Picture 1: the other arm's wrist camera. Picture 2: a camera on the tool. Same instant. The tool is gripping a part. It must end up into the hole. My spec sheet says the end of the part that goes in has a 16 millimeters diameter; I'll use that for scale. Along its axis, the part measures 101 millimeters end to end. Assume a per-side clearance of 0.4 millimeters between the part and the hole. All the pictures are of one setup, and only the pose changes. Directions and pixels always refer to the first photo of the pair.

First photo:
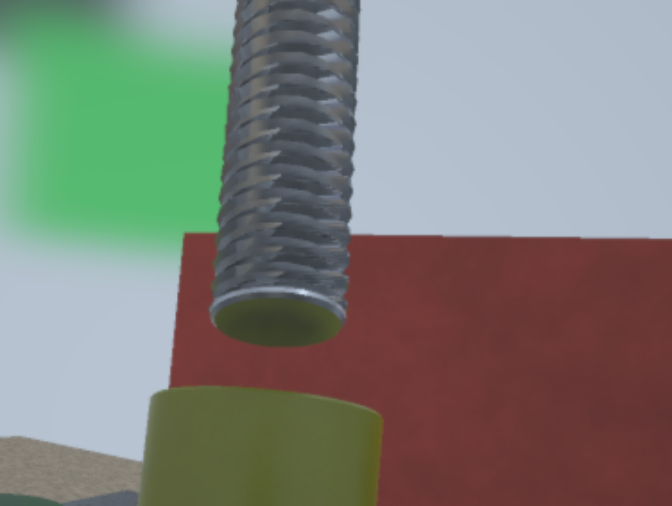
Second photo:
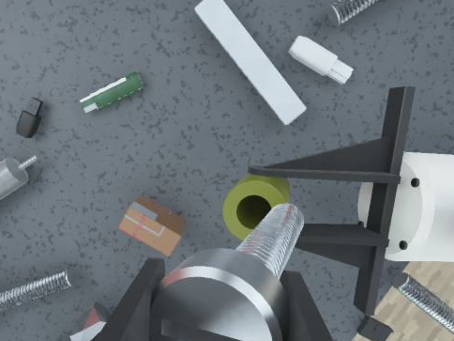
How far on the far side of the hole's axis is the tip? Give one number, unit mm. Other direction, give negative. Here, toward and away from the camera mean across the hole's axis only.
-15.1
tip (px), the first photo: [277, 324]

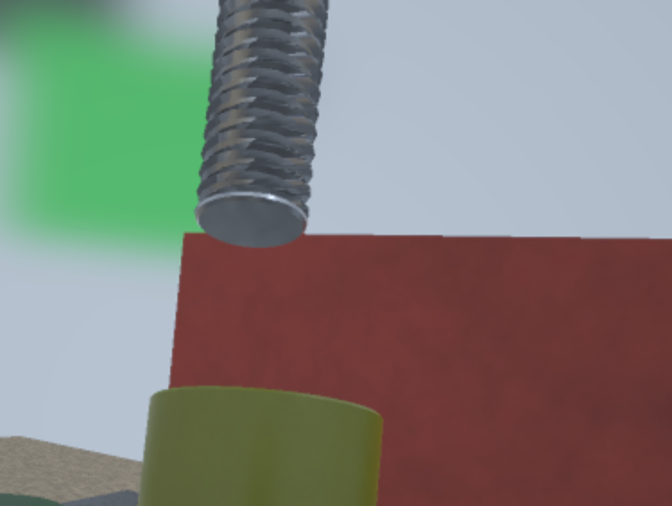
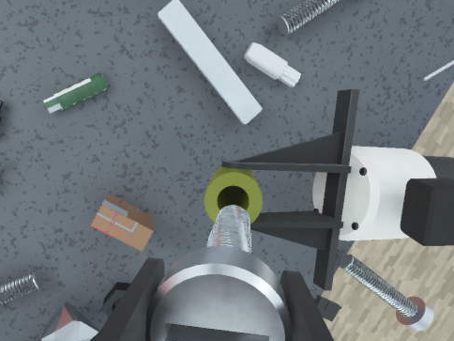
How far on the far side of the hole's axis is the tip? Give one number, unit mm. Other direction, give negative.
0.0
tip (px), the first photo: [250, 225]
